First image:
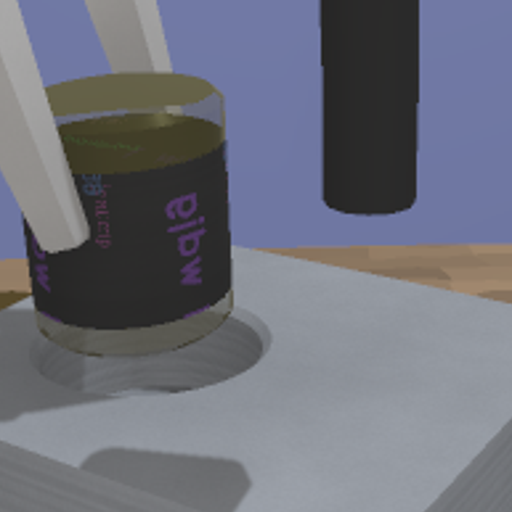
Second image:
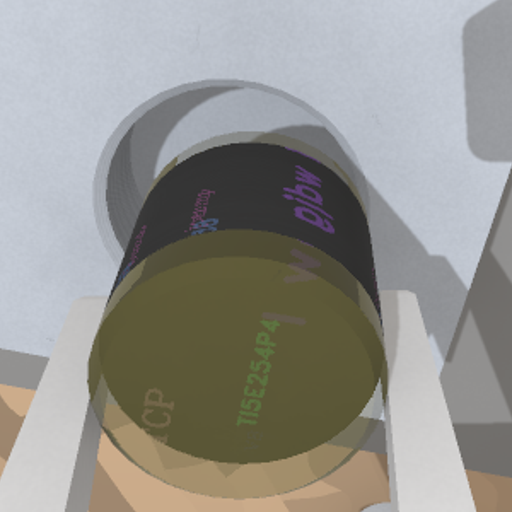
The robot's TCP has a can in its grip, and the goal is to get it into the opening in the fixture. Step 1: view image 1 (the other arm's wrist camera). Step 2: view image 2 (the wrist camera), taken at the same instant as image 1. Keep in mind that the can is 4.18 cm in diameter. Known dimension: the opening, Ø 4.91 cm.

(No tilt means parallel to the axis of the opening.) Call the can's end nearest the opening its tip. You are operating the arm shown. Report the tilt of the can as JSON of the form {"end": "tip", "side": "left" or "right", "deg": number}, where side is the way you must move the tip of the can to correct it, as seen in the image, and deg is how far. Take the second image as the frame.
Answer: {"end": "tip", "side": "right", "deg": 3}
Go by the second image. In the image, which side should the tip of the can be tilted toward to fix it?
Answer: Right
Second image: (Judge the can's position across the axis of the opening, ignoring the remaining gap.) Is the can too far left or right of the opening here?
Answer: right
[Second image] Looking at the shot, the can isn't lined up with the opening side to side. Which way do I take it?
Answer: Left
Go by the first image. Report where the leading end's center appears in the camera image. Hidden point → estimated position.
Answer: (135, 316)
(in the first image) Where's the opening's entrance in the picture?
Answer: (150, 341)
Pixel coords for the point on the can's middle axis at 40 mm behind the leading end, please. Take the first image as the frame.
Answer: (119, 134)
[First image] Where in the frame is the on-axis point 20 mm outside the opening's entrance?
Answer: (144, 254)
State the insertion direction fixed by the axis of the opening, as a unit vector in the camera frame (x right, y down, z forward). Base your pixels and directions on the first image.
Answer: [-0.03, 0.88, 0.47]
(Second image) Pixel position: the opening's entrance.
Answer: (232, 210)
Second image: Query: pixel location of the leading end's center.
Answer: (256, 232)
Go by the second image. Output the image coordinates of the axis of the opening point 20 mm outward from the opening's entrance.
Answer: (218, 262)
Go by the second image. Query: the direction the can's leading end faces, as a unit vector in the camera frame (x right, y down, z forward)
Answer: [-0.07, -0.44, 0.89]
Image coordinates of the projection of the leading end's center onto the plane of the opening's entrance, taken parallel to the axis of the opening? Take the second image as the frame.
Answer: (260, 213)
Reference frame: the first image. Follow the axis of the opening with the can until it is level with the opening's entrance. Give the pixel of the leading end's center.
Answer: (137, 350)
